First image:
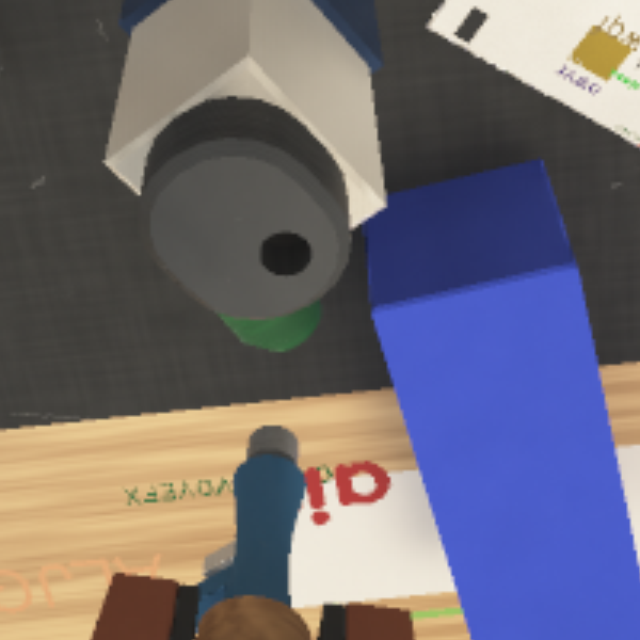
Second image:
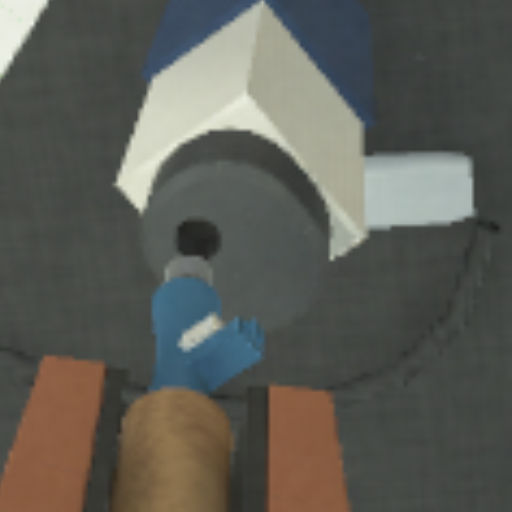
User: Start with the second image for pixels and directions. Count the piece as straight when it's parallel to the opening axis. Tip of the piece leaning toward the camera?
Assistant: Yes
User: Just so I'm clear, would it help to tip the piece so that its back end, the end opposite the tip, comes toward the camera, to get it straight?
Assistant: Yes
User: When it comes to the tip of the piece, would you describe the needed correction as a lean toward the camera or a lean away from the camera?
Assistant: Away
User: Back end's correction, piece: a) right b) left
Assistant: b
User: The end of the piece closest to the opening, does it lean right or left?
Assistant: It leans left.
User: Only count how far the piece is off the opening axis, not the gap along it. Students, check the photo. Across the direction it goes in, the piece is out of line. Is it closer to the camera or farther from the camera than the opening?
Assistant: Closer
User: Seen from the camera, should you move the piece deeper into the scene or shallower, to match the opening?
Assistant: Deeper
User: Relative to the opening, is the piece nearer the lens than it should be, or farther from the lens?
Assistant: Nearer
